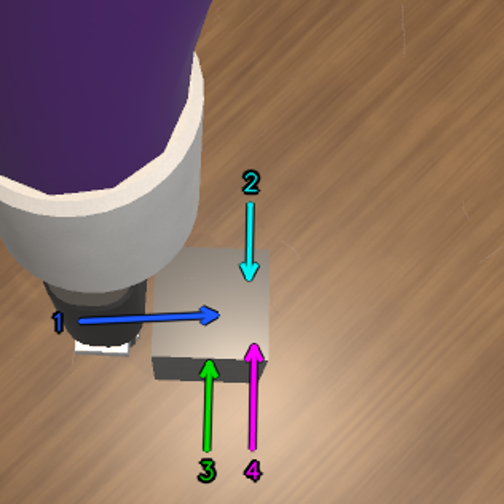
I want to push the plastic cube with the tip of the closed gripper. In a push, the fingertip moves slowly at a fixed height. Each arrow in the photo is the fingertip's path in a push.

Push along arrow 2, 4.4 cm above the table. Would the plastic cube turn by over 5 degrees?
Yes
